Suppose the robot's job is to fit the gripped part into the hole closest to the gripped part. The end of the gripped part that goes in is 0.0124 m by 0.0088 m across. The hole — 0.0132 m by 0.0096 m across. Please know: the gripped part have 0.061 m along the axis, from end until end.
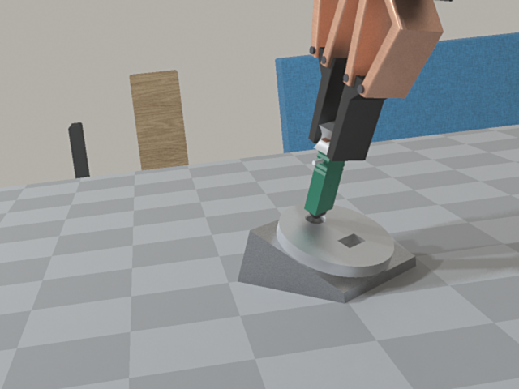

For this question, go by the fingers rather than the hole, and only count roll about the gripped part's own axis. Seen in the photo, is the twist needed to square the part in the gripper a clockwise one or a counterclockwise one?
It's a clockwise twist.
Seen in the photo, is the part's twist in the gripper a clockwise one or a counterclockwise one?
It's a counterclockwise twist.
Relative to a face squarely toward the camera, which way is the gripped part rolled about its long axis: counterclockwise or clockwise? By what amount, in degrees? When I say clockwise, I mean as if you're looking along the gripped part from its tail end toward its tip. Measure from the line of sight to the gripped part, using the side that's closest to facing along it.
clockwise, 33°
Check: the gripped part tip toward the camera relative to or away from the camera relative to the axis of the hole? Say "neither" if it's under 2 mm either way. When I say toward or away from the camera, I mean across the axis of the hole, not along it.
neither
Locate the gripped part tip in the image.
[316, 216]
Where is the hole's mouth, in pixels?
[315, 218]
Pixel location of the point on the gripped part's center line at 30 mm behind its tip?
[327, 173]
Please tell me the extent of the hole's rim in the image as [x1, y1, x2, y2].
[306, 213, 325, 223]
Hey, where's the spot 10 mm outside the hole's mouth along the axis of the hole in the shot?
[319, 204]
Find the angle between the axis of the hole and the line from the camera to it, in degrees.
62°
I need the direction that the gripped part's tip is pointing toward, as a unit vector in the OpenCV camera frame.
[-0.19, 0.87, 0.46]
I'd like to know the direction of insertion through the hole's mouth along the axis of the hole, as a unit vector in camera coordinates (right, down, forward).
[-0.19, 0.87, 0.46]
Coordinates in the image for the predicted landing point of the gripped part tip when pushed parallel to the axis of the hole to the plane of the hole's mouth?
[315, 218]
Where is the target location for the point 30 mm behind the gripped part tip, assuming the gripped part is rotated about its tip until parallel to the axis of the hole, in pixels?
[327, 173]
